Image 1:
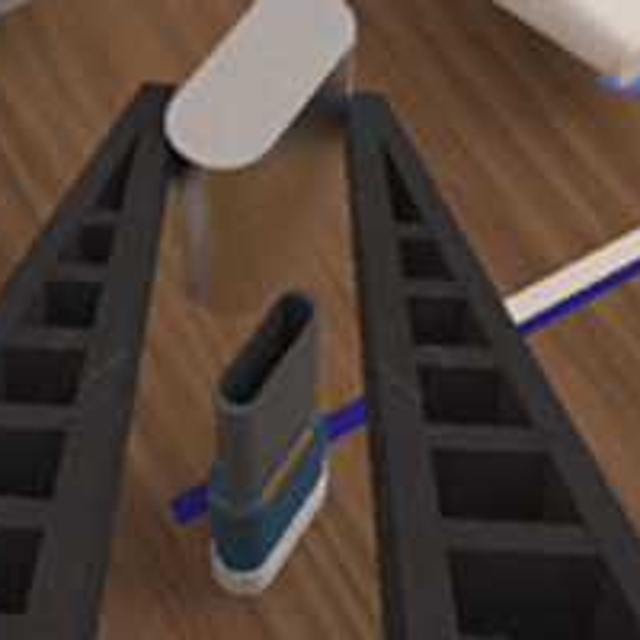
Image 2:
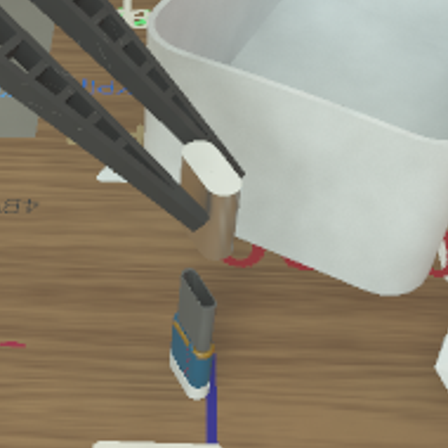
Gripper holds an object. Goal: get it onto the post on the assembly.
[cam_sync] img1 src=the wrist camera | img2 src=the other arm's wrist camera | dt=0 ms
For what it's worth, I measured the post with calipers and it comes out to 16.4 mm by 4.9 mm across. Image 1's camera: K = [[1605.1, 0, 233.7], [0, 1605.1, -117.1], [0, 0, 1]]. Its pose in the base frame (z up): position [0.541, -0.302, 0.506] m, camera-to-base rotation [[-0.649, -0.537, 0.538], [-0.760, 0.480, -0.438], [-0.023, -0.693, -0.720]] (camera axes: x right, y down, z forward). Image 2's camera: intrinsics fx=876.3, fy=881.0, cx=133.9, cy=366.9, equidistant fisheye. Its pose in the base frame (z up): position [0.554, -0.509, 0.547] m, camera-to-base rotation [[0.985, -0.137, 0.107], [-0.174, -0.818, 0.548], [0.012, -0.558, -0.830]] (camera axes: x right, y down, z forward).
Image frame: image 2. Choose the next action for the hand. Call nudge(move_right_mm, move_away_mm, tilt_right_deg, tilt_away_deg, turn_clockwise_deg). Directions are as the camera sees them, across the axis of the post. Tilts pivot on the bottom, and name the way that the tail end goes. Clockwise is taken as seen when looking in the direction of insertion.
nudge(0.0, 0.0, 0, 0, 0)
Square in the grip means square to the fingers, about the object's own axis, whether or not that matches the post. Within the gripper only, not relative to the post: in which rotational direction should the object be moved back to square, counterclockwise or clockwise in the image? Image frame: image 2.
Counterclockwise
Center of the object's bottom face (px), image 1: (265,227)
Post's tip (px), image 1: (266,348)
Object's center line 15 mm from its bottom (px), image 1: (263,135)
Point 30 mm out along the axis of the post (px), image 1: (264,189)
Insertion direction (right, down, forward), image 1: [0.02, 0.69, 0.72]
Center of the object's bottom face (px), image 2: (204,233)
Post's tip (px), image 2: (198,288)
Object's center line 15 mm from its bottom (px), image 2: (208,193)
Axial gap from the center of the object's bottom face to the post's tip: 23.7 mm
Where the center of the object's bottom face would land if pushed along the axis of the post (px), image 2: (198,288)
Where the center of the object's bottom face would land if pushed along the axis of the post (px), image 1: (267,348)
